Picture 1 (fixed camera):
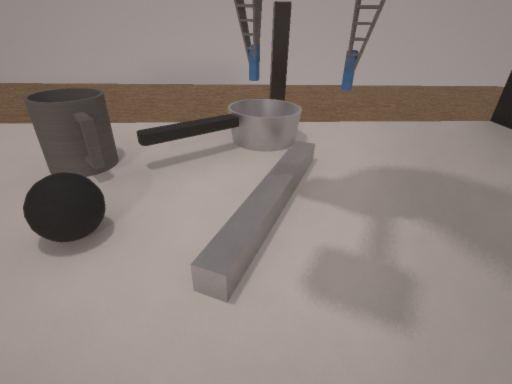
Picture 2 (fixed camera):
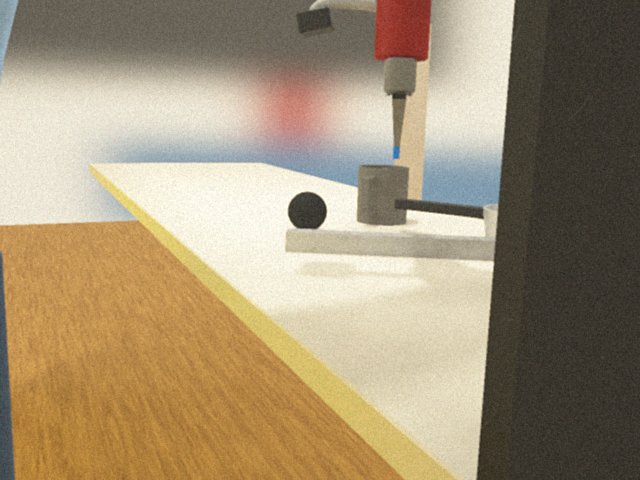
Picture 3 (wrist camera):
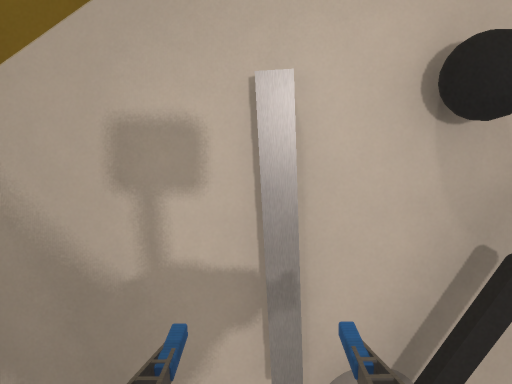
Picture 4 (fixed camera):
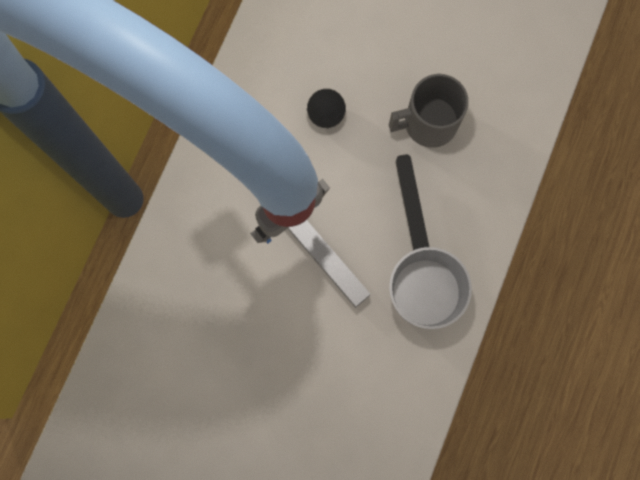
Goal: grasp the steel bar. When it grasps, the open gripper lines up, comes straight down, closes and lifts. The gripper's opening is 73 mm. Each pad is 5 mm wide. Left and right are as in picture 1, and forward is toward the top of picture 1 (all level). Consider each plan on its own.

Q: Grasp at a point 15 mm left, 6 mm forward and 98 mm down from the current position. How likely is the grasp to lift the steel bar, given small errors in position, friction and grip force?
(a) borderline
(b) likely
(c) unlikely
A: a

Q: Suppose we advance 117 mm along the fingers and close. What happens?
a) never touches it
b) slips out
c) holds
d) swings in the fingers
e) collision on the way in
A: c

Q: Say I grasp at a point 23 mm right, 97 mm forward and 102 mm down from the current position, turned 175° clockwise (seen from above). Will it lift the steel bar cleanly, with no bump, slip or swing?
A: No.
